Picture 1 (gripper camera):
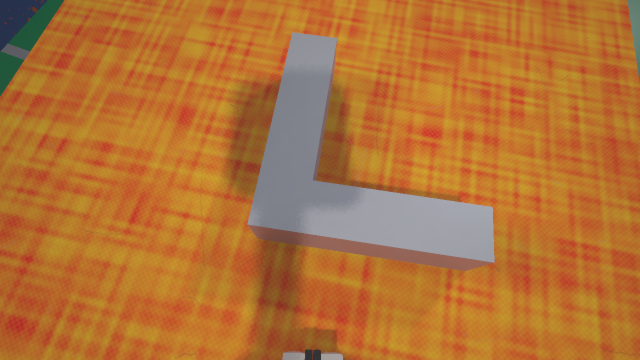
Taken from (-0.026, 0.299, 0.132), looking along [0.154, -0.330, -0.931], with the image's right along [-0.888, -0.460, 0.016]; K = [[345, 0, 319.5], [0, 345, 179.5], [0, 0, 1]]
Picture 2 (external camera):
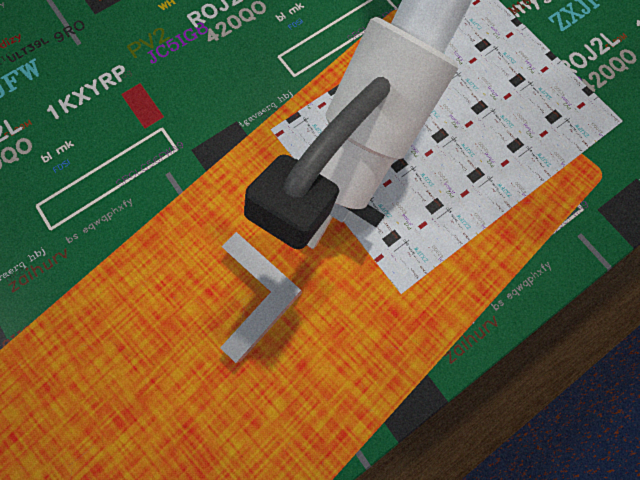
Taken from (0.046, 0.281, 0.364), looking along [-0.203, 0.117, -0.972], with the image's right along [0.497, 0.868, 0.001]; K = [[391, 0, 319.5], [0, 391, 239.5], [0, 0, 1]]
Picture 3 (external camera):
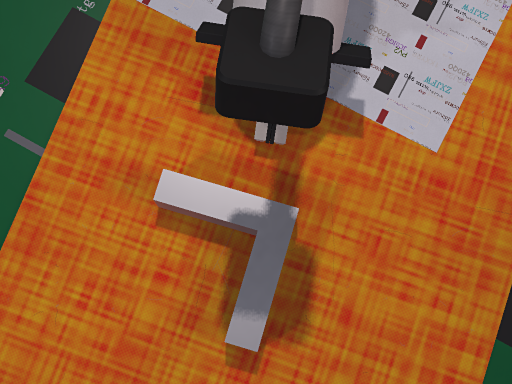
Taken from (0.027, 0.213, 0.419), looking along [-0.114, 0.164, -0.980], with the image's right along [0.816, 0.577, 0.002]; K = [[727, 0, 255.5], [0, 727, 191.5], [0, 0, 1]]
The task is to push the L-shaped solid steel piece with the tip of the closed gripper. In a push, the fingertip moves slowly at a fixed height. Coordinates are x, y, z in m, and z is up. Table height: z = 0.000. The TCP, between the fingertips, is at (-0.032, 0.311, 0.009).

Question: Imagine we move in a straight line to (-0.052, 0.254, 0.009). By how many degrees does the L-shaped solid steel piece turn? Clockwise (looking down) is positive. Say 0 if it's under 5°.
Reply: -14

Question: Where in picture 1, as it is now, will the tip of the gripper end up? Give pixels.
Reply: (433, 231)

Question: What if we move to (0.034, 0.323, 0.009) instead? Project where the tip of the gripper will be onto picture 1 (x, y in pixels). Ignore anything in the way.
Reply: (123, 292)

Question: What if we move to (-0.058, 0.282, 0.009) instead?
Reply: (421, 310)

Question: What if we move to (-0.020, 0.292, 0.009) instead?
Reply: (309, 284)
